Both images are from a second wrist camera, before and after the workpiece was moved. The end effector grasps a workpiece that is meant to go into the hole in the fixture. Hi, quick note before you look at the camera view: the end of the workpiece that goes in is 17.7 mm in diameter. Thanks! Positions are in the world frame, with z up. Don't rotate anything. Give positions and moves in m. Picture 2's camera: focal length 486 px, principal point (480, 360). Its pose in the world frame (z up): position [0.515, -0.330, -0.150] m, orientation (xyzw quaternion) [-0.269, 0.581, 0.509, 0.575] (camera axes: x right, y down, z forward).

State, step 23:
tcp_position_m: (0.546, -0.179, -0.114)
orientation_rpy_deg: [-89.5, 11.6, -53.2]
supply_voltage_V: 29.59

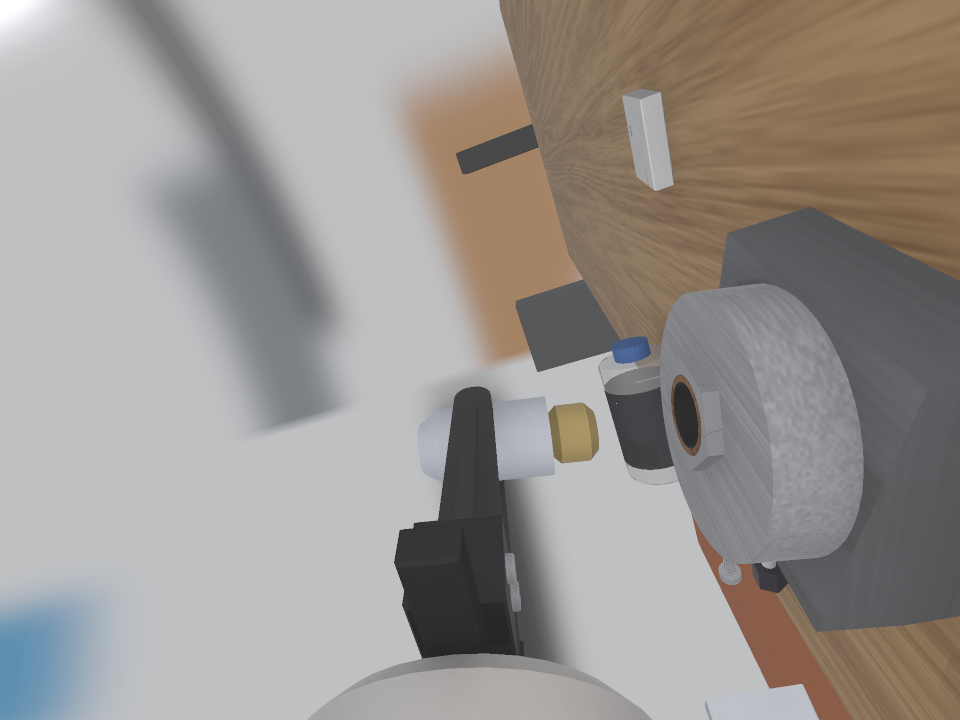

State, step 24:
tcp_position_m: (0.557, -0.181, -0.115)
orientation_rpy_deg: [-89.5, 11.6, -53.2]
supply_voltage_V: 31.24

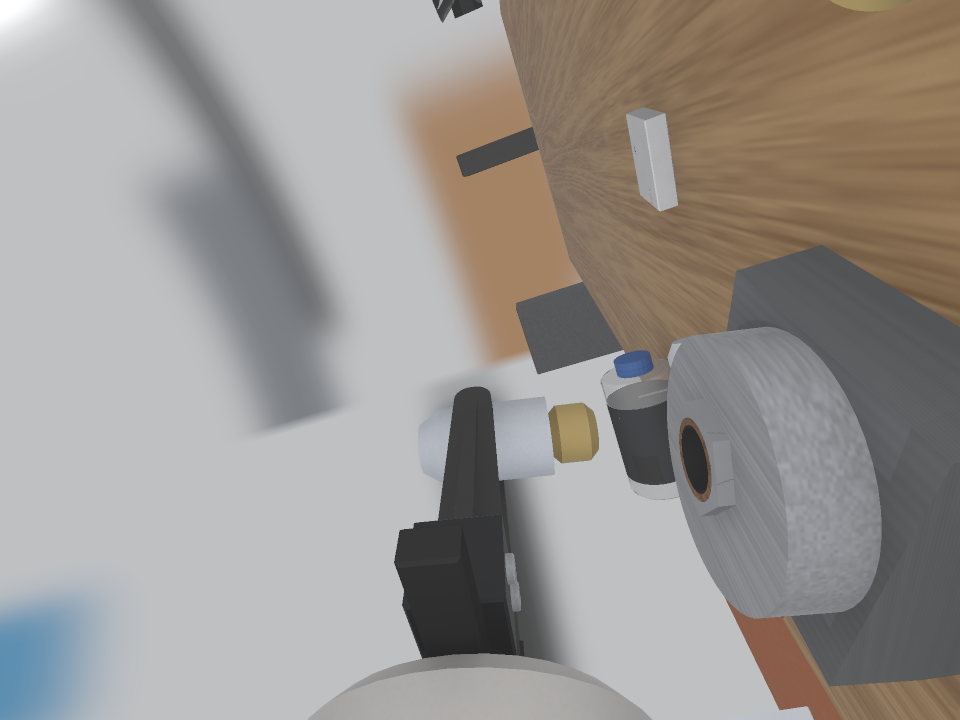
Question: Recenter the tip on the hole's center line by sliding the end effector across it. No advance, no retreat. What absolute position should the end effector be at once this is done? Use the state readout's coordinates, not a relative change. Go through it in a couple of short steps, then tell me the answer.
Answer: Now at (0.557, -0.181, -0.115)
Move by (-0.014, -0.016, -0.001)
x: 0.557 - 0.014 = 0.543
y: -0.181 - 0.016 = -0.197
z: -0.115 - 0.001 = -0.116
=> (0.543, -0.197, -0.116)
